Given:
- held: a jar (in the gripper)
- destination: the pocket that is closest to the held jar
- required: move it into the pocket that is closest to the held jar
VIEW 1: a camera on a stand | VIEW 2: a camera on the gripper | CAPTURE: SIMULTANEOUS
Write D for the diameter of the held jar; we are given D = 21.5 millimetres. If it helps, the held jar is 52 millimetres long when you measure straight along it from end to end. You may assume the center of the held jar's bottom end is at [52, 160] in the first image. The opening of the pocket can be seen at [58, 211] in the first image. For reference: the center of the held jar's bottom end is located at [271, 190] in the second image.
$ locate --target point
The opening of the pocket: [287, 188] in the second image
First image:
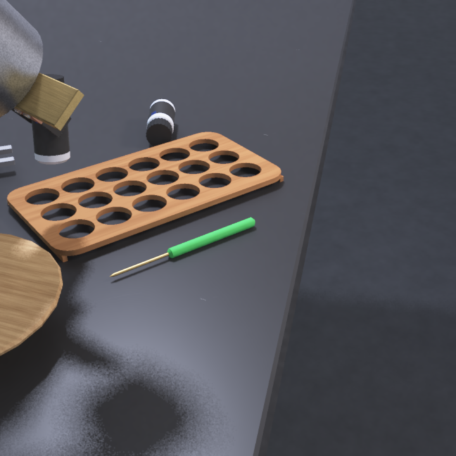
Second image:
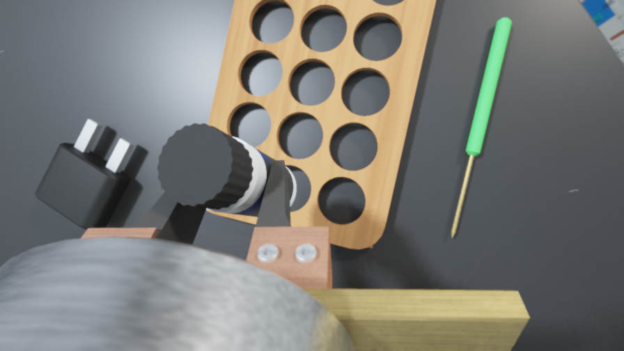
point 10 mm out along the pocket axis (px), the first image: [56, 198]
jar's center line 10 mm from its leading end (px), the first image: [51, 144]
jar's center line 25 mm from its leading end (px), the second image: [242, 180]
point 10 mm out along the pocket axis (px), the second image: [282, 189]
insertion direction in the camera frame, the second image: [0.16, 0.02, 0.99]
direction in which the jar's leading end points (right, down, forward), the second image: [0.24, 0.17, 0.96]
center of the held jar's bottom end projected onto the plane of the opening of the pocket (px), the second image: [292, 188]
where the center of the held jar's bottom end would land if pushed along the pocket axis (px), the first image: [61, 212]
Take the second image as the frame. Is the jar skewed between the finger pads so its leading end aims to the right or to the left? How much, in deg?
9° right
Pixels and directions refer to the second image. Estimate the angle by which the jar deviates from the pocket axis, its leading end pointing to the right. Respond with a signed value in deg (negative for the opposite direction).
5
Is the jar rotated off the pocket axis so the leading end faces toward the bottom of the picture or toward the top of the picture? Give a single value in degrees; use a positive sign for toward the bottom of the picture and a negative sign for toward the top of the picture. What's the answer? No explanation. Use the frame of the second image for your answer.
9
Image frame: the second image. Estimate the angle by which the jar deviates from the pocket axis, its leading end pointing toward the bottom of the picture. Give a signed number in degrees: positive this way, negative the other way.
9
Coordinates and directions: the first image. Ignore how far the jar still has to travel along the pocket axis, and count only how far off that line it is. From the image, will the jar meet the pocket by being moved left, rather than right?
Yes
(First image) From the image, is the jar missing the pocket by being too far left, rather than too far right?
No
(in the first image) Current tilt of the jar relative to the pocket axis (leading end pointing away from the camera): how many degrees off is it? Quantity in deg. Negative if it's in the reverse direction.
-9
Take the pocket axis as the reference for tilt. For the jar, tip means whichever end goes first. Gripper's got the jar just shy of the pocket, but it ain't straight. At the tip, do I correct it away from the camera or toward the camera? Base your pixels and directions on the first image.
Away
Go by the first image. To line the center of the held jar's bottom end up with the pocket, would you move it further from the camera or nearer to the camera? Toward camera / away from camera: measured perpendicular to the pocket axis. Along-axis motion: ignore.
further
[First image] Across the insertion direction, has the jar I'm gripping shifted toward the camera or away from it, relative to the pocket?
It has shifted toward the camera.
